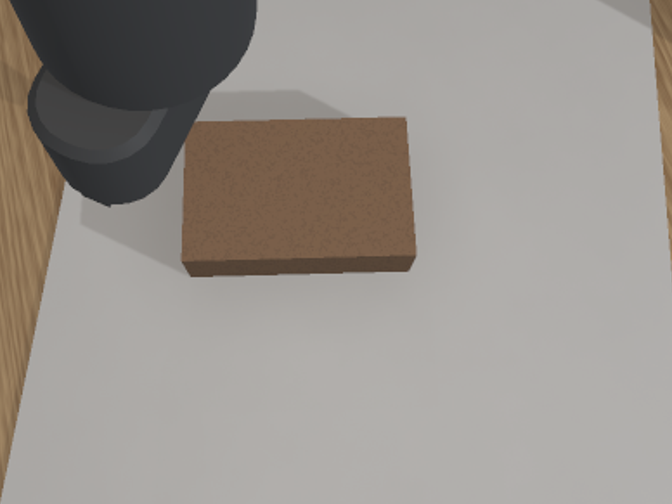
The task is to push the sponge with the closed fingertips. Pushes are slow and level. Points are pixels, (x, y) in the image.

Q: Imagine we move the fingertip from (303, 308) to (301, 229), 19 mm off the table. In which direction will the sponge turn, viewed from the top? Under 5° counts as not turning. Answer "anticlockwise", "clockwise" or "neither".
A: neither
